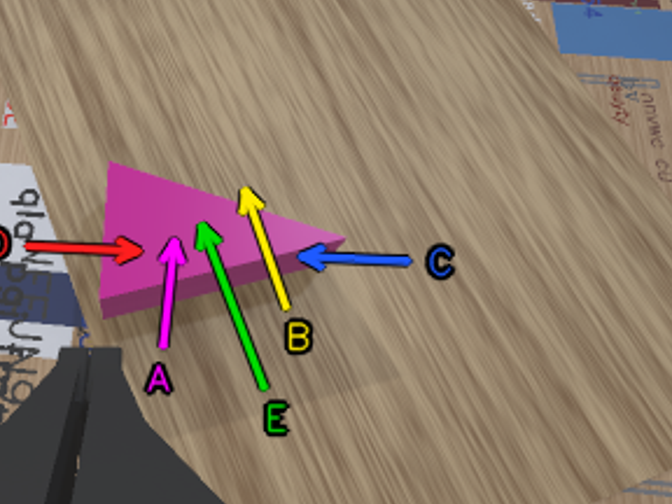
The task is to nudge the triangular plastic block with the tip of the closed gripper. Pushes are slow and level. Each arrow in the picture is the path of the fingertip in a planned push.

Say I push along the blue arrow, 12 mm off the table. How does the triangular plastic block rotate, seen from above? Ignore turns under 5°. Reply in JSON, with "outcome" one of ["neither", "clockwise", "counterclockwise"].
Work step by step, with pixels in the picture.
The push goes from (407, 261) to (302, 256).
In the picture, it goes mostly left.
The center of mass is at (181, 245). Projected to the push's height, it's at (180, 250).
The push's line passes through the center of mass.
Pushing left, through the center of mass, slides it with almost no turn.
Answer: {"outcome": "neither"}
